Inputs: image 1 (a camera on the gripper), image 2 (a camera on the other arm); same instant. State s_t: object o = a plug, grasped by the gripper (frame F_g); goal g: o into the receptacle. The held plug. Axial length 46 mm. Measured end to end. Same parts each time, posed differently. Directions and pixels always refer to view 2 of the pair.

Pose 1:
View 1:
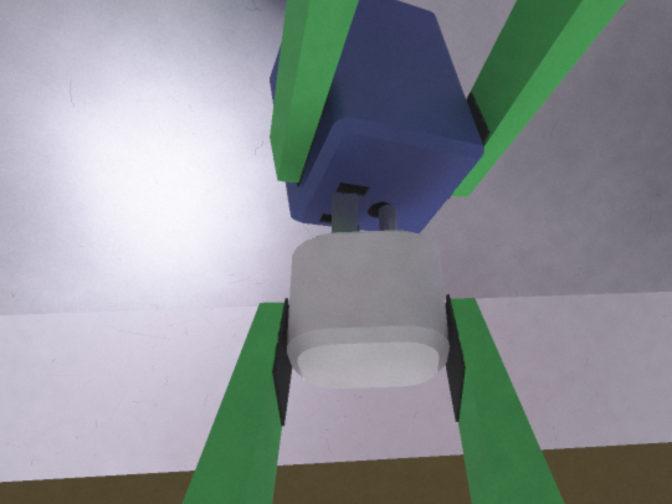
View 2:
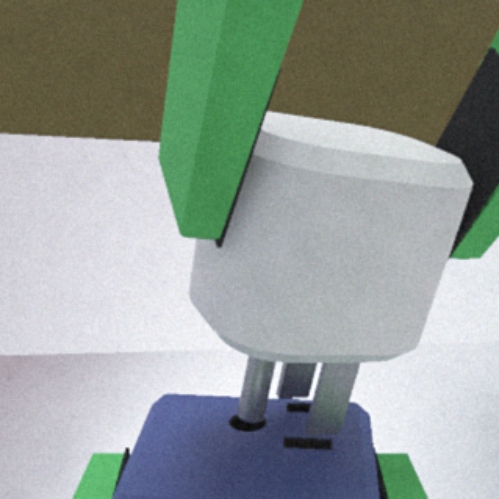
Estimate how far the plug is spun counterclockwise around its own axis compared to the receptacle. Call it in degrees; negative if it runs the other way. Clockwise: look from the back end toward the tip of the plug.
27

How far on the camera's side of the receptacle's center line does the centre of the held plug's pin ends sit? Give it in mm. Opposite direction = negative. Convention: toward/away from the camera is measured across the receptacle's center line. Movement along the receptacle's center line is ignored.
2

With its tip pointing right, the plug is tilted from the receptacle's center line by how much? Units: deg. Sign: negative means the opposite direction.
-10
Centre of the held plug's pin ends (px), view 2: [280, 416]
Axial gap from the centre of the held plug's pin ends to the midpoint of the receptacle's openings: 3 mm

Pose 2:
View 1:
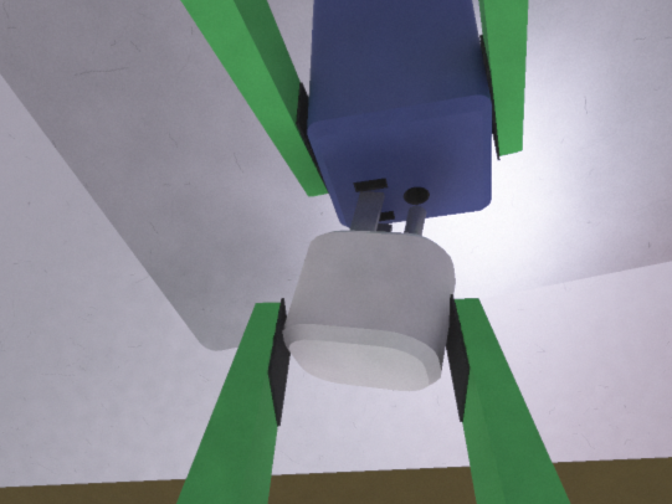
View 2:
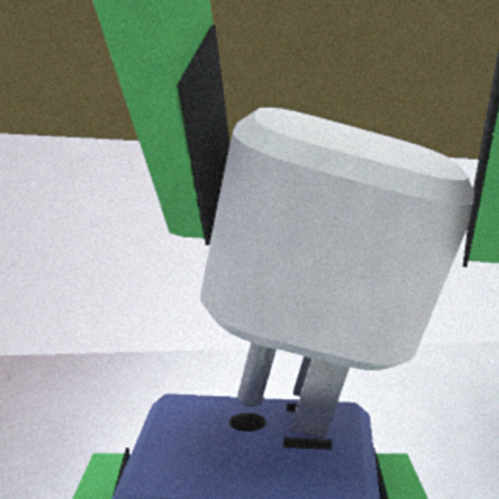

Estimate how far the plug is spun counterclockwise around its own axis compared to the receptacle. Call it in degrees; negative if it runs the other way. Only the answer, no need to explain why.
1

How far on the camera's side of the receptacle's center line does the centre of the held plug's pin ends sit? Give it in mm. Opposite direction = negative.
-2

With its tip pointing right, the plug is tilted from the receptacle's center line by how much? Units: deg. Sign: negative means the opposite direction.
-13
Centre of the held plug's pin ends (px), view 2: [280, 408]
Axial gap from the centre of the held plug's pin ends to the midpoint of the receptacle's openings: 2 mm

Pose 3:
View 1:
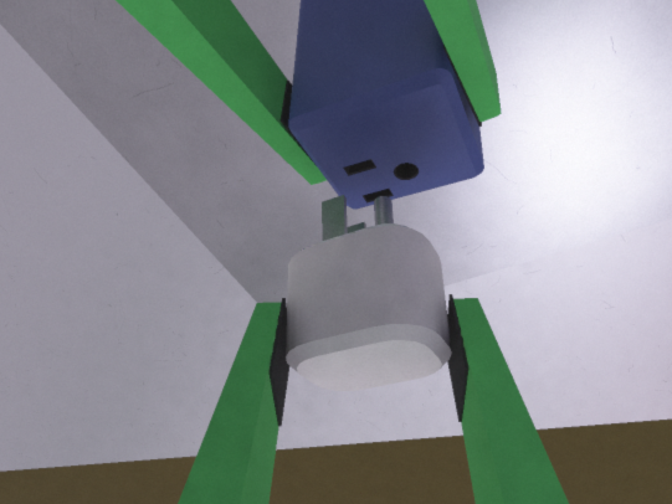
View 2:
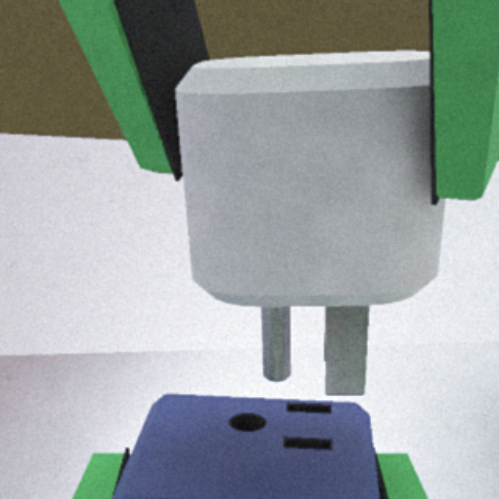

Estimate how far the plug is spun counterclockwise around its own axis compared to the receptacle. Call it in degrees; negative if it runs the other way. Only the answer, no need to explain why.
1

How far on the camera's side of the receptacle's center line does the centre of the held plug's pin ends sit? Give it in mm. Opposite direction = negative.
4

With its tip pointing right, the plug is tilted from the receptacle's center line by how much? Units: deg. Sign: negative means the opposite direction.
3
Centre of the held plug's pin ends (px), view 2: [312, 377]
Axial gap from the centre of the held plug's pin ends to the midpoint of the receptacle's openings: 12 mm

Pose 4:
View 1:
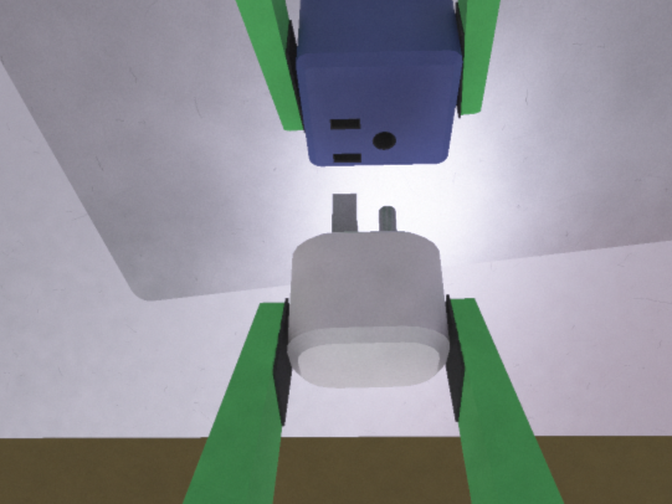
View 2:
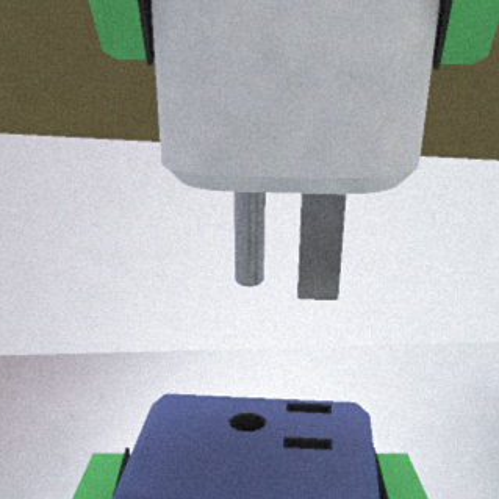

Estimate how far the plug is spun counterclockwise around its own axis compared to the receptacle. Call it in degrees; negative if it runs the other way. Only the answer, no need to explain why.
0

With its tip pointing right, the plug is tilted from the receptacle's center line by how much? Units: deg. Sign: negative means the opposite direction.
0
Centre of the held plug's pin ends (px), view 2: [285, 284]
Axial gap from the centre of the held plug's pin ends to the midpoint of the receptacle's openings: 26 mm
